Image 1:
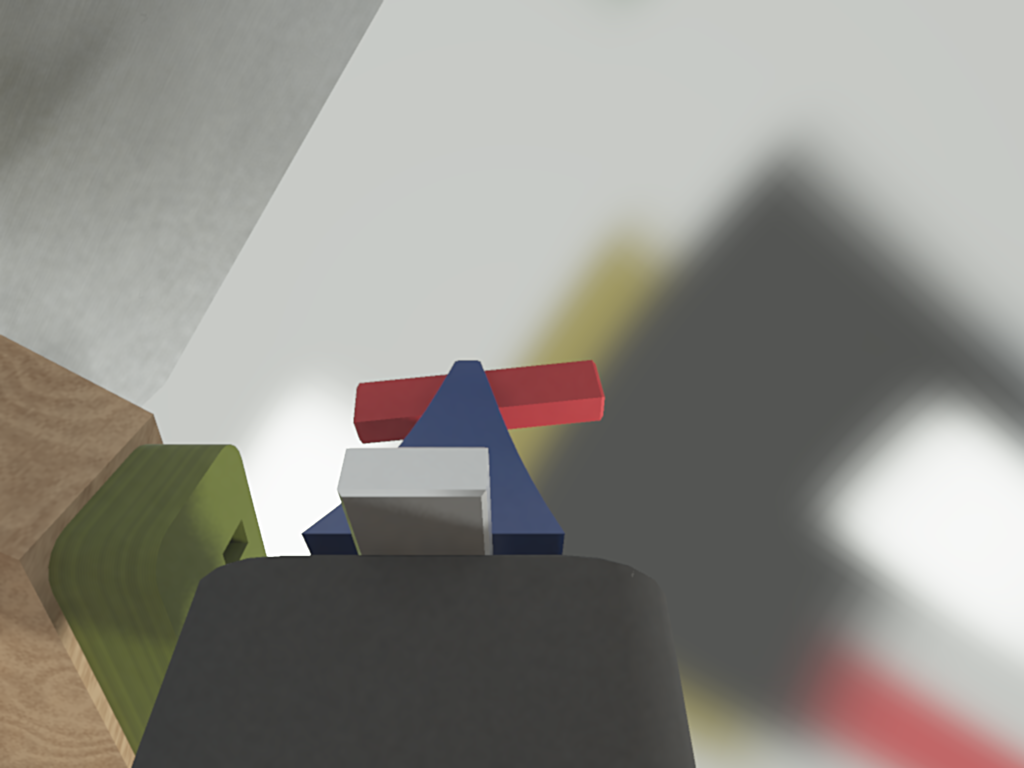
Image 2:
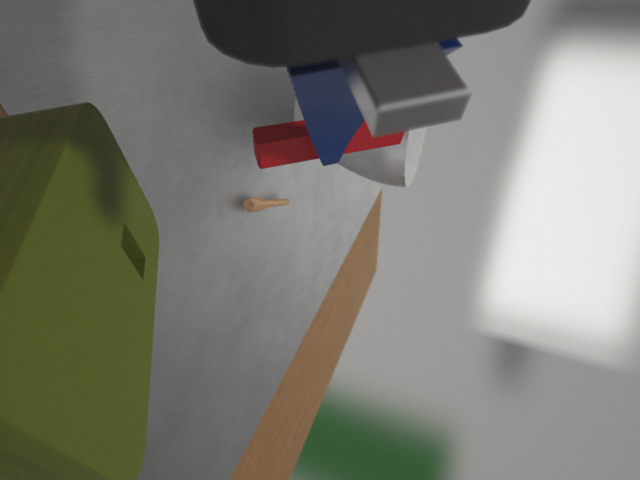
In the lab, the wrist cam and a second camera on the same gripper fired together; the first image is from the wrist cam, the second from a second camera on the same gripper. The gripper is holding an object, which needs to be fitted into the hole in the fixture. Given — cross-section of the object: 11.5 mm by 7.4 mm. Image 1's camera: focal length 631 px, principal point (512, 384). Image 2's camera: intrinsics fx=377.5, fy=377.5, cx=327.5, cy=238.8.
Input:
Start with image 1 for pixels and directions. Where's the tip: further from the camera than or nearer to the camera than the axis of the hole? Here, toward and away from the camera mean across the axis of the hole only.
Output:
Nearer
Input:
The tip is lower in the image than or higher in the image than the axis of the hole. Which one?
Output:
Higher
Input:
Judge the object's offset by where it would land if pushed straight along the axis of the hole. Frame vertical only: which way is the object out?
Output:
Toward the top
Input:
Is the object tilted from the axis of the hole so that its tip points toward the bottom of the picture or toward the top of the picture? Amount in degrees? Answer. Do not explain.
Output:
Down, 6°
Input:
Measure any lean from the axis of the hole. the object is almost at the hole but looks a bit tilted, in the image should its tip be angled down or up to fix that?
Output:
its tip should be angled up.
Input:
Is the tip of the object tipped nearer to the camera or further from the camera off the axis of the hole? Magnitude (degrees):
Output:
Nearer, 1°
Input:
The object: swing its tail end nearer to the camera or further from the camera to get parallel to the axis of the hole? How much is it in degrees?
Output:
Nearer, 1°
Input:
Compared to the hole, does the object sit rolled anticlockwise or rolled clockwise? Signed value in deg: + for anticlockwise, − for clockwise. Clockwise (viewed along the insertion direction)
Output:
+16
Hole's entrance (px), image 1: (236, 548)
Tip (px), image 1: (357, 413)
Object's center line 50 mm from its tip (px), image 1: (584, 390)
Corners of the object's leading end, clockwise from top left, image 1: (356, 387), (362, 405), (358, 440), (352, 422)
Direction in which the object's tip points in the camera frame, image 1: [-0.99, 0.10, -0.04]
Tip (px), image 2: (255, 149)
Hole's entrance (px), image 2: (134, 251)
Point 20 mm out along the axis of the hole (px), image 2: (217, 232)
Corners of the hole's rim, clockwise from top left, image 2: (124, 222), (145, 257), (143, 280), (120, 245)
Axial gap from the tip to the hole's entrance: 34 mm
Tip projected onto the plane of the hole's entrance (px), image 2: (147, 171)
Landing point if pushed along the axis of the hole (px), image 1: (201, 413)
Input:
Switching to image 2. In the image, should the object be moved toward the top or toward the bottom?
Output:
Bottom
